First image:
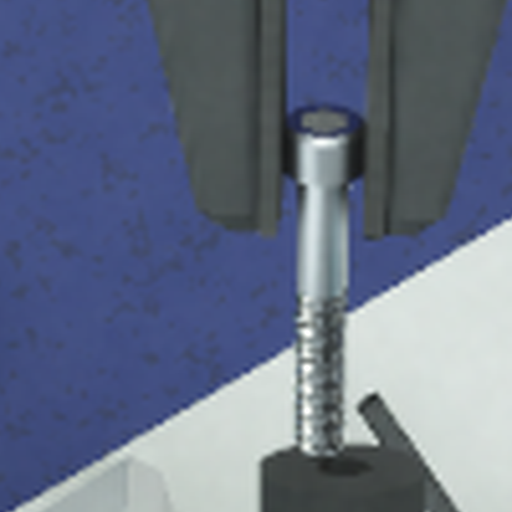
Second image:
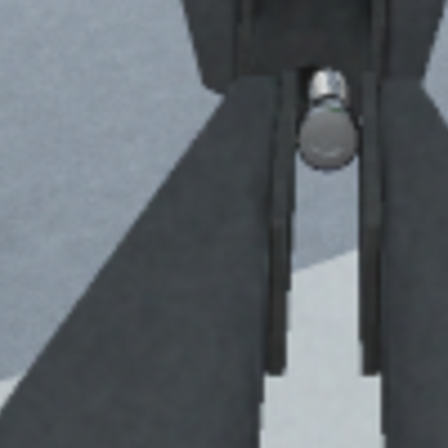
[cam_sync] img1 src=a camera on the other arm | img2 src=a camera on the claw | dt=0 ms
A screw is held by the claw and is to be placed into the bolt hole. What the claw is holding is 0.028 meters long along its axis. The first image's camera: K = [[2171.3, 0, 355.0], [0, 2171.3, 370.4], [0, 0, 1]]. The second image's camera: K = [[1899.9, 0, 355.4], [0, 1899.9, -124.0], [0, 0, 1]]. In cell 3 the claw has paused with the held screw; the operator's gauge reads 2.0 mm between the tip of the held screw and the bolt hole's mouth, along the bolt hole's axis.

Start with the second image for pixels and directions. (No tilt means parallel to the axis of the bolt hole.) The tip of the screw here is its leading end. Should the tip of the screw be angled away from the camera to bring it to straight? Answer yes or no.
no
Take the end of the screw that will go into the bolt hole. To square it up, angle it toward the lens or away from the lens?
Toward the lens
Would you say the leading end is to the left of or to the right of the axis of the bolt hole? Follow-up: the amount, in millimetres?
Right, 1.9 mm
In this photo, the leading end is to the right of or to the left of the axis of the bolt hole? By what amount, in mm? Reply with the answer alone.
Right, 1.9 mm
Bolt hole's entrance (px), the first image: [342, 466]
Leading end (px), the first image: [319, 444]
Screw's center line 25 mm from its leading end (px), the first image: [323, 163]
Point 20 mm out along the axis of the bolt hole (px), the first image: [348, 220]
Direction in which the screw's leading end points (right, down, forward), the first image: [-0.02, 0.84, 0.54]
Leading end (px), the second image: [328, 87]
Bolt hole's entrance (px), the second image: [310, 84]
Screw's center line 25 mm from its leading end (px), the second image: [327, 132]
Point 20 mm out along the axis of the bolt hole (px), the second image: [307, 177]
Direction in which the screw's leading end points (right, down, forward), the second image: [-0.01, -0.06, 1.00]
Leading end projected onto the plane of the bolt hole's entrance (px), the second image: [328, 78]
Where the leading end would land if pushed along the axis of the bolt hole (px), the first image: [318, 469]
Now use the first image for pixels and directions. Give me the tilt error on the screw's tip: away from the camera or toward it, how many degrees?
Away from the camera, 17.4°
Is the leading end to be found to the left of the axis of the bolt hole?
Yes
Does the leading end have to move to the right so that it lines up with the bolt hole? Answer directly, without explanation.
Yes
